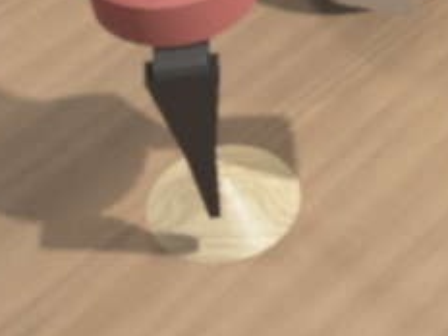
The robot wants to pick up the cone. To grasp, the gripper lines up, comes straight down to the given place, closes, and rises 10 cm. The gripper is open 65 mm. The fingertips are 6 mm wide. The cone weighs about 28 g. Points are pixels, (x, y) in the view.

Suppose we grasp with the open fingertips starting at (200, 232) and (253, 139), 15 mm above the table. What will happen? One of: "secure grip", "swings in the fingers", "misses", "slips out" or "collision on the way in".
slips out
